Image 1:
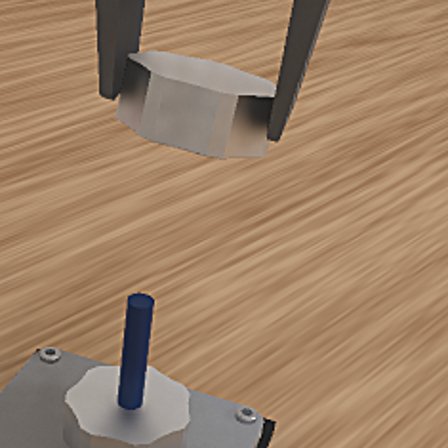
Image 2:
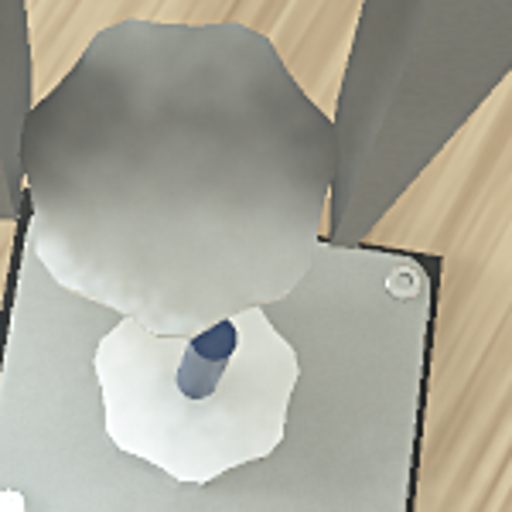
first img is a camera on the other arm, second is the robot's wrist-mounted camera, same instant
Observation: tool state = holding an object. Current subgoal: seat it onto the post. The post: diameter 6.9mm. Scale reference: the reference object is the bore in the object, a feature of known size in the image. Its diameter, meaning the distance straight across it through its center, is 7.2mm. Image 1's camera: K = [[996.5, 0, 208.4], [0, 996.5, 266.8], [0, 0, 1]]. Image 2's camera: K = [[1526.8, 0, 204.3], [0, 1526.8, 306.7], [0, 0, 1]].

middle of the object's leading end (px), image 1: x=192, y=133
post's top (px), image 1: x=140, y=300
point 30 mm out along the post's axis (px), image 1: x=152, y=195
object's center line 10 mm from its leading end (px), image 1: x=202, y=89
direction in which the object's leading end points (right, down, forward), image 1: [-0.23, 0.90, 0.36]
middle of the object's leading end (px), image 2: x=180, y=189
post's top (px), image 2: x=214, y=337
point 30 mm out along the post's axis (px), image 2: x=235, y=288
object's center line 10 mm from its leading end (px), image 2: x=178, y=176
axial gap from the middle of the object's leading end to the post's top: 50.3 mm
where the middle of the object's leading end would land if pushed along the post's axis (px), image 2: x=156, y=293
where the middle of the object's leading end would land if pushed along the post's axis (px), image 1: x=168, y=320
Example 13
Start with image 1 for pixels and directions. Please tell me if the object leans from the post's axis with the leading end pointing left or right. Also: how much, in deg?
left, 6°
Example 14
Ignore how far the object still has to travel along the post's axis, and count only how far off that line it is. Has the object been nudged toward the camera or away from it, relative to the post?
Toward it
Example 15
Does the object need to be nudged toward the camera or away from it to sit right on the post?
Away from it
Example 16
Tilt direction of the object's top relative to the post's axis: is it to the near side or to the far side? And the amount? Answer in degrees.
far side, 9°
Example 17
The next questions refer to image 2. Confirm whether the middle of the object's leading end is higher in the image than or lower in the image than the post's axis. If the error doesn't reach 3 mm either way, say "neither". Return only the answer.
higher
